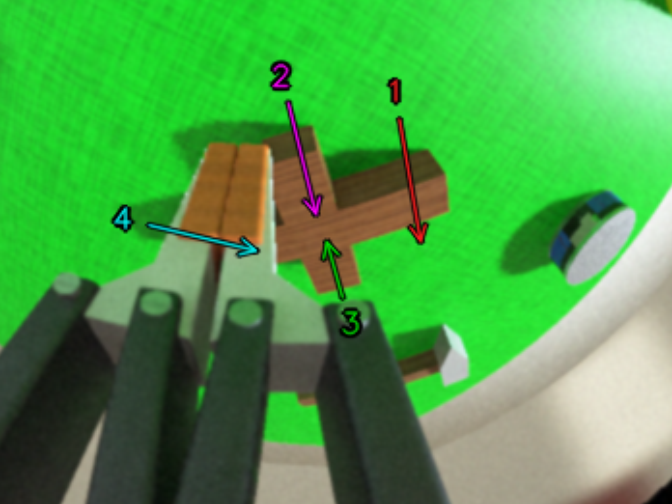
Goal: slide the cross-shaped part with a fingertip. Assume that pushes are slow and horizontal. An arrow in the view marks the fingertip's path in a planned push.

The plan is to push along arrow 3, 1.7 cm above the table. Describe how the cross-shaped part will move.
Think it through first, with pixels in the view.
The push goes from (342, 297) to (326, 241).
In the view, it goes mostly up.
The center of mass is at (316, 219).
The push's line passes through the center of mass.
Pushing up, through the center of mass, slides it with almost no turn.
Answer: It slides along with almost no turn.
